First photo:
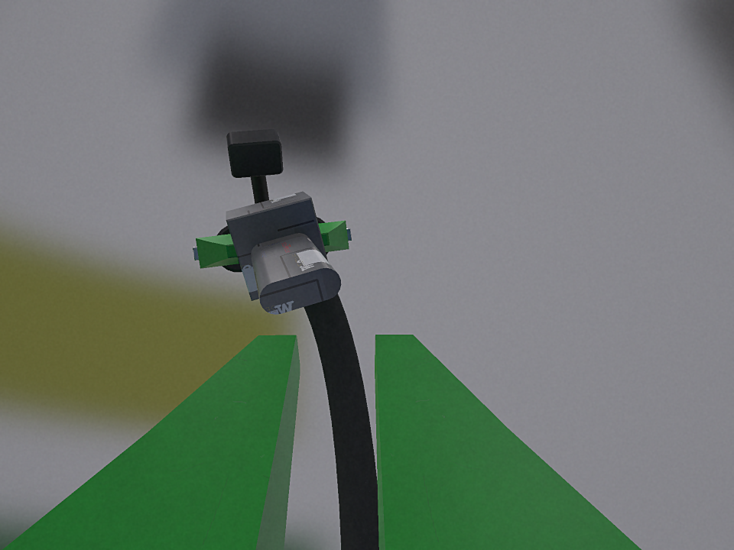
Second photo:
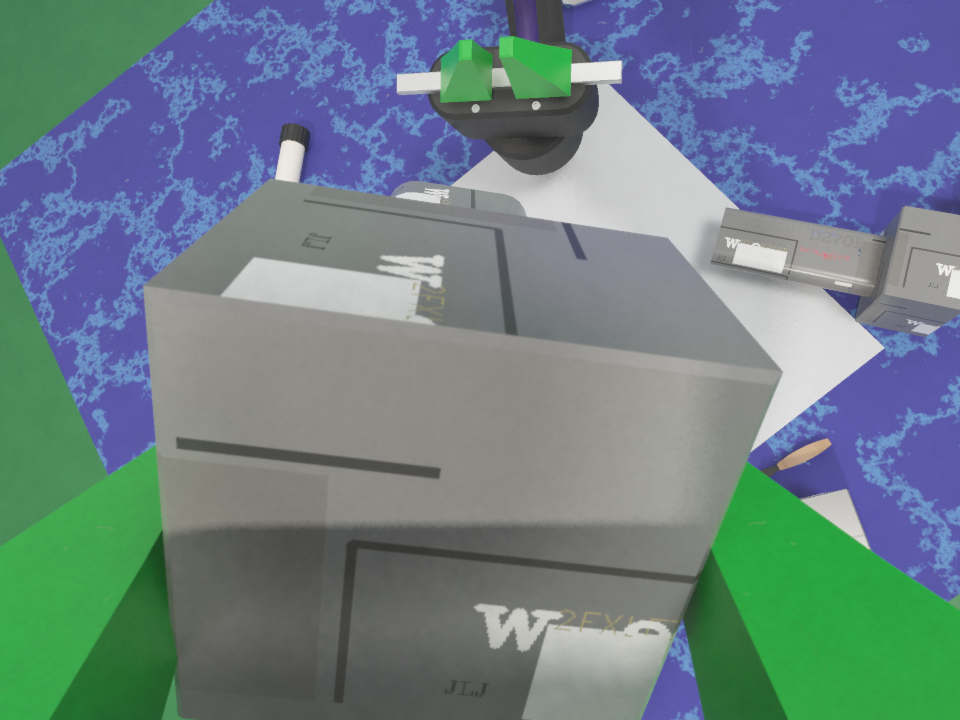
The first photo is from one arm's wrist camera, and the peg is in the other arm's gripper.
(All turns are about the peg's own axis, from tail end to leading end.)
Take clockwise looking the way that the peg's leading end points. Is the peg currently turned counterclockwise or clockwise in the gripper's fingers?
Clockwise
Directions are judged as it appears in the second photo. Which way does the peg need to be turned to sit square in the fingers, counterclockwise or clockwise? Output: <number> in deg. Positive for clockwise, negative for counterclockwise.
-9
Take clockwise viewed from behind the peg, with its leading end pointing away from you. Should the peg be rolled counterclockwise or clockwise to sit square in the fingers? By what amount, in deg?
Counterclockwise, 9 degrees
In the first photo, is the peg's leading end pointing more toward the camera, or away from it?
Toward
